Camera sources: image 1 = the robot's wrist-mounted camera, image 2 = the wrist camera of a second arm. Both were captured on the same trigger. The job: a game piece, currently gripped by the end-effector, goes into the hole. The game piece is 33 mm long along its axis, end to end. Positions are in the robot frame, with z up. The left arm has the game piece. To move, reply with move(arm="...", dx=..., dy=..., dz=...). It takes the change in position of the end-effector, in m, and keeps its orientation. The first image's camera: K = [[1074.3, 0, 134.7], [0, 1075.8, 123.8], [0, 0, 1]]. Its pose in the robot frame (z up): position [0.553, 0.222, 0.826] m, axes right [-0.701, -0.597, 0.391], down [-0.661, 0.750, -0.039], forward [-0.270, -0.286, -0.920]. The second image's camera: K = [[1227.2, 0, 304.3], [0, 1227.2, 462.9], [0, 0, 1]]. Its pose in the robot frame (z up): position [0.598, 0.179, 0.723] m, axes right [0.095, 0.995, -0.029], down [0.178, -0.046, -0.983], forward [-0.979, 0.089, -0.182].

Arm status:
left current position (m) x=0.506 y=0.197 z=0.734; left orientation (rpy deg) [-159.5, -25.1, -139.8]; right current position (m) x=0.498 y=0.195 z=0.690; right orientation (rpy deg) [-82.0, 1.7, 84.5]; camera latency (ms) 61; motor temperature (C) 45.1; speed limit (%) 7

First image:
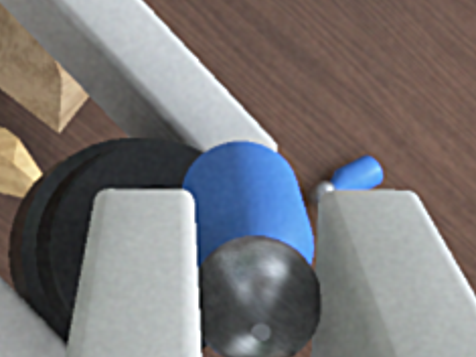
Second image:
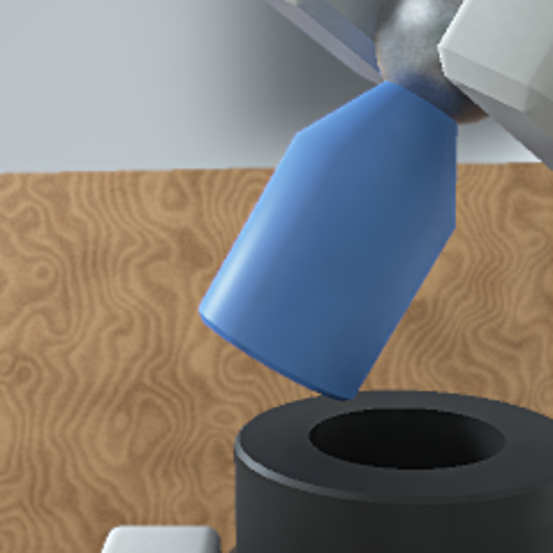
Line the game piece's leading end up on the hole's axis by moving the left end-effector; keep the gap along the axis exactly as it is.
move(arm="left", dx=0.002, dy=0.010, dz=-0.001)
